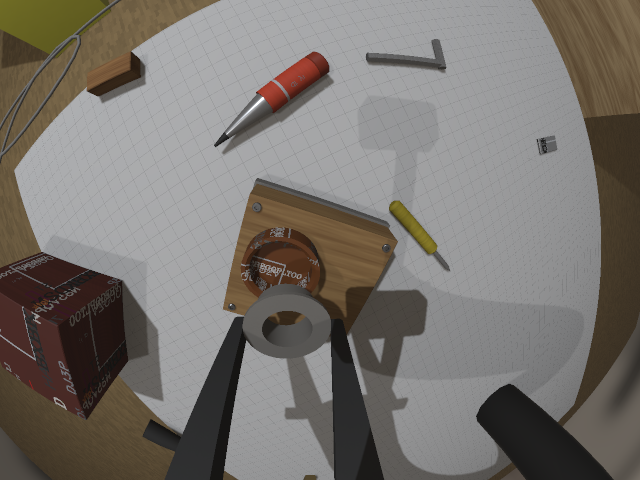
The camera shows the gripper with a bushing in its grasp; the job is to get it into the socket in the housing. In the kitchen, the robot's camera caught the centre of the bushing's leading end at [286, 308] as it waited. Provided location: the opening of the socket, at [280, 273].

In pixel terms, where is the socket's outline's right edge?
[311, 276]

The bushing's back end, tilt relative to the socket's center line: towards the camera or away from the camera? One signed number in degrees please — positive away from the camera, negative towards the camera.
-1

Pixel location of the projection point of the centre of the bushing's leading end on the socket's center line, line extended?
[278, 282]

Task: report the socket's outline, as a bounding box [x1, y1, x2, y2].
[248, 244, 311, 298]

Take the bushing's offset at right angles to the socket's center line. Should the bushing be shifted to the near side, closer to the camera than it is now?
Yes

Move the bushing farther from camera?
No

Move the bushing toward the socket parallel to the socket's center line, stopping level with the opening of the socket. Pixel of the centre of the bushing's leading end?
[286, 298]

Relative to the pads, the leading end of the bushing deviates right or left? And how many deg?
Left, 8 degrees

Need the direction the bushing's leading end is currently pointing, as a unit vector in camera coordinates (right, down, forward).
[-0.14, -0.41, 0.90]

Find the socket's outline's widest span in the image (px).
63 px

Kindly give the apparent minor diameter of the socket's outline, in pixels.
53 px

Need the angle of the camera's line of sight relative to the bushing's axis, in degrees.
39 degrees

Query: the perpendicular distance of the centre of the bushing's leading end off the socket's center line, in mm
16.8 mm
